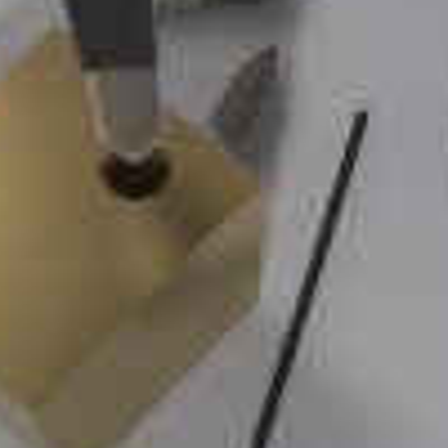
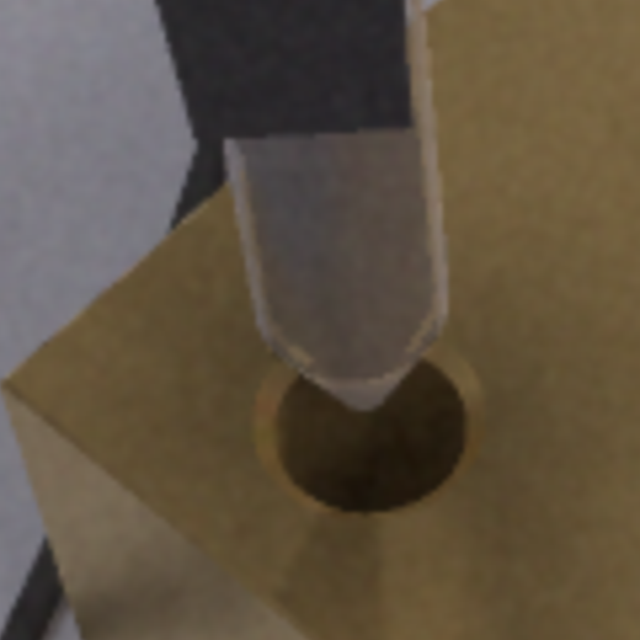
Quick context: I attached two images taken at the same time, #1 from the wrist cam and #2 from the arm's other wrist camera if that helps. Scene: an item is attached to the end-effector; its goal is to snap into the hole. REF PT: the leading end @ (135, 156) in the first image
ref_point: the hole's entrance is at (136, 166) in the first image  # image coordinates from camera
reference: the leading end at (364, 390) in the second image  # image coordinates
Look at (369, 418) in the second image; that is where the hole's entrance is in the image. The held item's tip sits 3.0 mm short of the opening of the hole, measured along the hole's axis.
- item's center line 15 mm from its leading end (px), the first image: (129, 102)
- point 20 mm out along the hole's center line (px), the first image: (127, 94)
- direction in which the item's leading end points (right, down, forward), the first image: [0.00, 0.47, 0.88]
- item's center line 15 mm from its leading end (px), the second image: (342, 230)
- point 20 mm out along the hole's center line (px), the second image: (342, 207)
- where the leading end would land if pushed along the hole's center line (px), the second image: (367, 418)
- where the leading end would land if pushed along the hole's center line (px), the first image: (137, 166)
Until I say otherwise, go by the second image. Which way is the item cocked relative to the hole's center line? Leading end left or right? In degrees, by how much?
0°
